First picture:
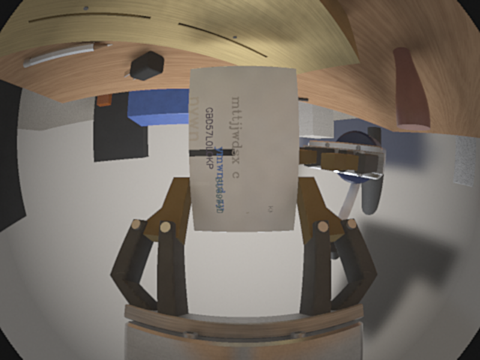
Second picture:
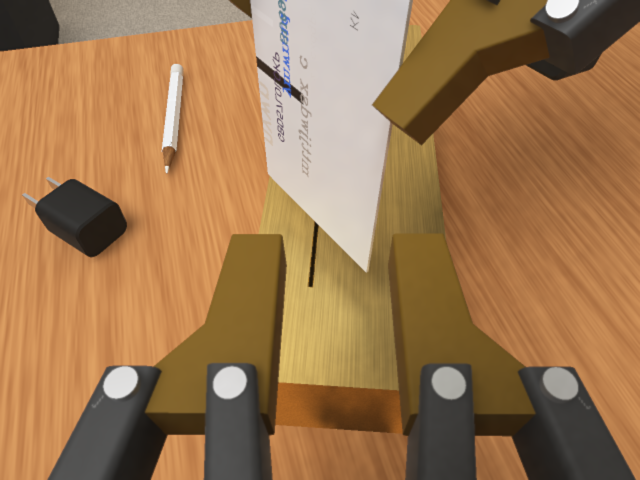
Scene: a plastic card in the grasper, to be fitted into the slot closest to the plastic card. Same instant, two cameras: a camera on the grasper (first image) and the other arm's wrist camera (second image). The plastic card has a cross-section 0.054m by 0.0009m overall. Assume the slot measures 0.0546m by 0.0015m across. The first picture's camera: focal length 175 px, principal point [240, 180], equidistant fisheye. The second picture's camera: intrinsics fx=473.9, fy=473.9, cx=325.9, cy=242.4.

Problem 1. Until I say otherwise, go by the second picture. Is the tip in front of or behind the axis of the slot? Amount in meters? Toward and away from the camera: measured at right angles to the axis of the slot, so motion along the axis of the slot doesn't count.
0.009 m in front
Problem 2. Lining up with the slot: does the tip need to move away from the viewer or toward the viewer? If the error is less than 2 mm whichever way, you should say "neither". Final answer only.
away
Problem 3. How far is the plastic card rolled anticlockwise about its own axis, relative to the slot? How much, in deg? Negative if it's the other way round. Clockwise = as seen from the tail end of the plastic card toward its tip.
42
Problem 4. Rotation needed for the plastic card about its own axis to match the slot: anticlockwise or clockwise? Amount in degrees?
42 degrees clockwise
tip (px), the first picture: [243, 65]
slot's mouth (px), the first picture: [230, 40]
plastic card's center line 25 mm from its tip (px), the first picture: [243, 111]
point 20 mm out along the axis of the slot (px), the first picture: [229, 73]
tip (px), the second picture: [314, 219]
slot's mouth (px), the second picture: [316, 223]
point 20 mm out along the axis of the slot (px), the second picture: [316, 185]
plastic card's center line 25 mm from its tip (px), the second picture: [314, 163]
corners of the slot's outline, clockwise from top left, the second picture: [319, 173], [323, 173], [312, 284], [308, 284]
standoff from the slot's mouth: 0.013 m
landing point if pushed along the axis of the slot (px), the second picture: [314, 242]
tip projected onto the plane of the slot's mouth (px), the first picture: [243, 46]
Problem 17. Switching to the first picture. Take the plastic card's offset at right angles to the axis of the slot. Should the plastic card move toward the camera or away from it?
toward
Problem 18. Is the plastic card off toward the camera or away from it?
away
